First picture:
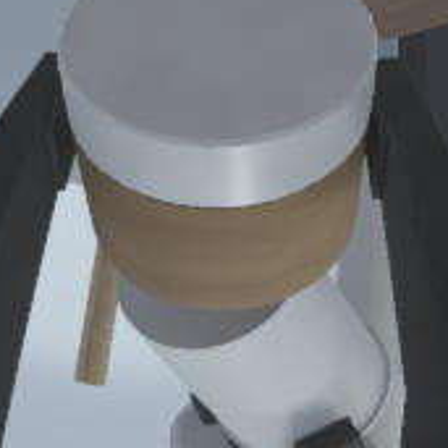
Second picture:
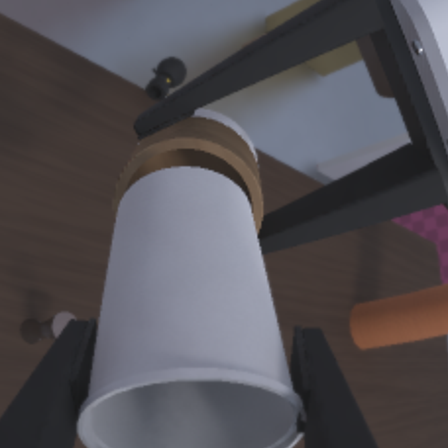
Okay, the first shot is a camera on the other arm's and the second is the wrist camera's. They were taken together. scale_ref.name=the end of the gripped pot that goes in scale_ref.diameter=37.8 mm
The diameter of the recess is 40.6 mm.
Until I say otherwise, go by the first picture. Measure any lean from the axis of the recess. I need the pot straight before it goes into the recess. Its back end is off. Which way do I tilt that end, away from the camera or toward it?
Toward the camera.

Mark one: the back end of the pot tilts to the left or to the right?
right

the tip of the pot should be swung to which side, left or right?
right

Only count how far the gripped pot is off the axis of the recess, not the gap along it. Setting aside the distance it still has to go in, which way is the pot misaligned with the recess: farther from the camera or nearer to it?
Nearer

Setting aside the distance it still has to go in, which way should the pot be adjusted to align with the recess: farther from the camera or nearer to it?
Farther

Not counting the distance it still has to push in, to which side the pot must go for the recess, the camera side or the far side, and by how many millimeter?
To the far side, 2.0 mm.

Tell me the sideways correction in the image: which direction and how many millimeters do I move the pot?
Right, 3.8 mm

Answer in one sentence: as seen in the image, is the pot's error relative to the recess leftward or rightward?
Its error is leftward.
